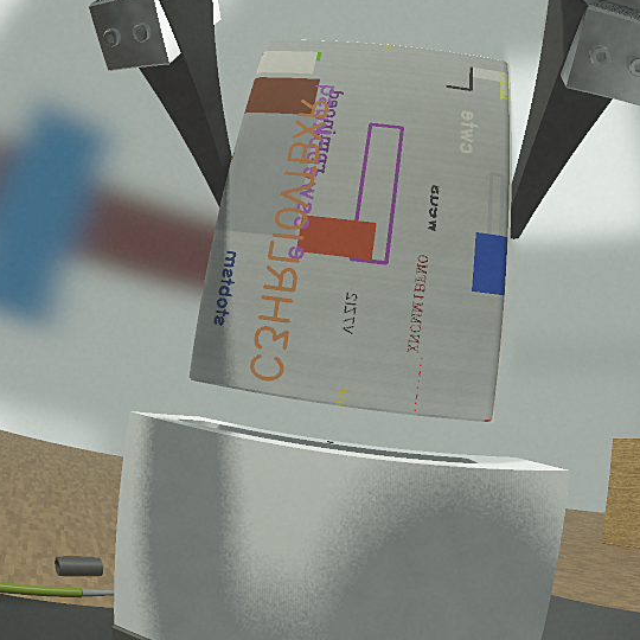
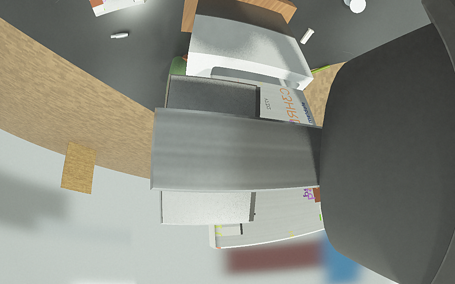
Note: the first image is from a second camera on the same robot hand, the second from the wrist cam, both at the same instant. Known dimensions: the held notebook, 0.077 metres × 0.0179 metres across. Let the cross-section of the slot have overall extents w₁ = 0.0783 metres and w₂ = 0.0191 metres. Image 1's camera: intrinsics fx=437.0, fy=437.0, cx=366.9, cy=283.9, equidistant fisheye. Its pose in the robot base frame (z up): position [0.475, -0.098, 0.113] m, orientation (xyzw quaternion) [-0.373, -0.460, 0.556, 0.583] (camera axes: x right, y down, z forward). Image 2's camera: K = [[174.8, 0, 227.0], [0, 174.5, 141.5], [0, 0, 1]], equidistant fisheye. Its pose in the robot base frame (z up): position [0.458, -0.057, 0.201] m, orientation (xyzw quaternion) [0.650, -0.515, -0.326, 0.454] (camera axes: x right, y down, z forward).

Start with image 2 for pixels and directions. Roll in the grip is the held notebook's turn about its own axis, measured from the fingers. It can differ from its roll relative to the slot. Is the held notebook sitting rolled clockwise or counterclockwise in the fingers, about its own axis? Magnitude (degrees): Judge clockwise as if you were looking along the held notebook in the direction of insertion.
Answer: Counterclockwise, 2°
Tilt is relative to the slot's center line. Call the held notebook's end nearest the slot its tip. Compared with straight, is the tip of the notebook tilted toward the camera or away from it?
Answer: The tip is tilted 6° away from the camera.
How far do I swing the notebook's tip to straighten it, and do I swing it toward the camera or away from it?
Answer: 6°, toward the camera
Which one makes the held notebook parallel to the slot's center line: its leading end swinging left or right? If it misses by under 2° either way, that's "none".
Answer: Right
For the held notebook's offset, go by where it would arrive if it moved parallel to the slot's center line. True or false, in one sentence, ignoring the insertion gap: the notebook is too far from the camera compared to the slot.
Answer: False, it is not too far from the camera.
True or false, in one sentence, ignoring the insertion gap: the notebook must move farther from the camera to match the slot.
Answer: True, it must move farther from the camera.
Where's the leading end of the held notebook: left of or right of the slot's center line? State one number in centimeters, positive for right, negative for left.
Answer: -0.07
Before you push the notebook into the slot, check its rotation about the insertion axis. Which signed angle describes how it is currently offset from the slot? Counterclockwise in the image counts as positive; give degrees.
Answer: +2°
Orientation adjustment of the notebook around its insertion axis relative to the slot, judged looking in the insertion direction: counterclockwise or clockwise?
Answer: clockwise
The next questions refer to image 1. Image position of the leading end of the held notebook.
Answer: (338, 402)
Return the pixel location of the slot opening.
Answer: (324, 445)
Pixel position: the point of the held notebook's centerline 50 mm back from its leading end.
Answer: (363, 215)
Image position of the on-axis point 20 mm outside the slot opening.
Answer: (334, 370)
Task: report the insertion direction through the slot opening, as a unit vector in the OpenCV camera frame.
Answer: [-0.12, 0.95, -0.30]
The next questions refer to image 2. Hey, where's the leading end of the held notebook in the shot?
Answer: (257, 89)
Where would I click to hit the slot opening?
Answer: (257, 81)
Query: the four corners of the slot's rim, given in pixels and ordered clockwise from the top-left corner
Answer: (212, 65), (301, 83), (290, 95), (208, 82)
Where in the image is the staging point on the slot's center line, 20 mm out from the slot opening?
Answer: (260, 101)
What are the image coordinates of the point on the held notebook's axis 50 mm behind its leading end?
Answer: (270, 147)
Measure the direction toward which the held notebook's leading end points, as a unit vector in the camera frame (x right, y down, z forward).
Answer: [-0.06, -0.87, 0.48]
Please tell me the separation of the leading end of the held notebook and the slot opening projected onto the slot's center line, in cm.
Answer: 1.16 cm
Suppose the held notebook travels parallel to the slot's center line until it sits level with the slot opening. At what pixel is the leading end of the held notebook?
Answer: (255, 78)
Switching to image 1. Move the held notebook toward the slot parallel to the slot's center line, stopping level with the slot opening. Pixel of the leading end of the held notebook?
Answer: (332, 447)
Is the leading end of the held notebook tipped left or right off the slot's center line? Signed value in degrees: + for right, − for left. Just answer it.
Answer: 0
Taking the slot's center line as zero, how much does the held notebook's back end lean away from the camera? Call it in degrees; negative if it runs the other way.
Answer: -7
